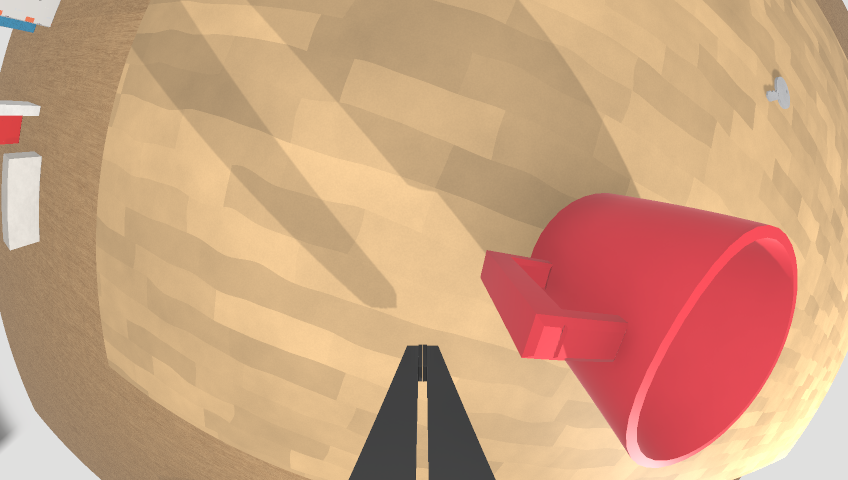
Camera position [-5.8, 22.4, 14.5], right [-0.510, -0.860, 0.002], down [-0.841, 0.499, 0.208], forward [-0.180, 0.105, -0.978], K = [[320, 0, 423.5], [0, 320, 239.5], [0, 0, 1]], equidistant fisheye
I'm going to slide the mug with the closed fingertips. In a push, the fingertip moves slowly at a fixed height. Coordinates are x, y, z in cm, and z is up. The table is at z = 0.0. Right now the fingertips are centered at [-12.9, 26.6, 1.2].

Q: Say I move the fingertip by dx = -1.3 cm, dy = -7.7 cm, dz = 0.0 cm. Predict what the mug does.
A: It slides along with almost no turn.

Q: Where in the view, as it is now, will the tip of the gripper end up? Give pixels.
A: [574, 293]

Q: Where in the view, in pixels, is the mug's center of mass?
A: [633, 300]

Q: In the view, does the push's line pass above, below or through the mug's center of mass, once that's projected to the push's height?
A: Through it

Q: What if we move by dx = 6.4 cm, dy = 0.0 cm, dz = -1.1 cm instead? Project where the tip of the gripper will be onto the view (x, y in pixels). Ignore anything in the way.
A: [352, 234]

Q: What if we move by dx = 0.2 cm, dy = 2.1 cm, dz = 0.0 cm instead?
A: [383, 367]

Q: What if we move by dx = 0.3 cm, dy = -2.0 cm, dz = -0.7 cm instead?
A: [454, 321]

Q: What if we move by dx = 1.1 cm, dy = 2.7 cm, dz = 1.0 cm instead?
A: [361, 369]
